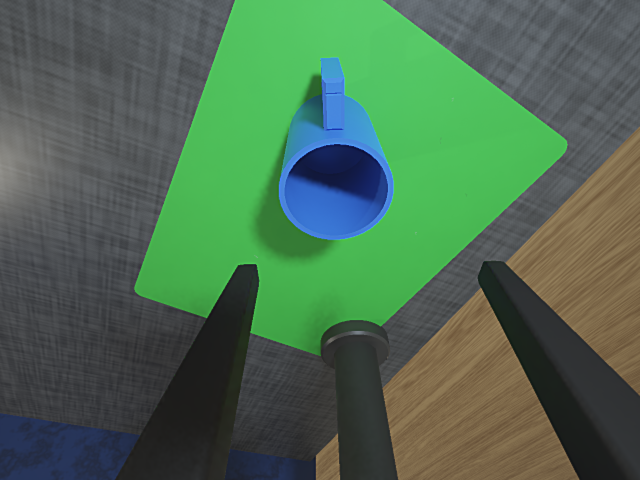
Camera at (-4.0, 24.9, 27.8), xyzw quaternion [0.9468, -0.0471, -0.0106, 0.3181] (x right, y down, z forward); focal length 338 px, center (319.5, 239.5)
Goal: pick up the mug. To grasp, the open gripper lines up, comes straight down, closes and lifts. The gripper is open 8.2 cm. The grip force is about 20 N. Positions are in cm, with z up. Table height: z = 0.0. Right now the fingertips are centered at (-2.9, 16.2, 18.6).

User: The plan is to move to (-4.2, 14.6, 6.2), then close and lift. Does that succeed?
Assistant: Yes.
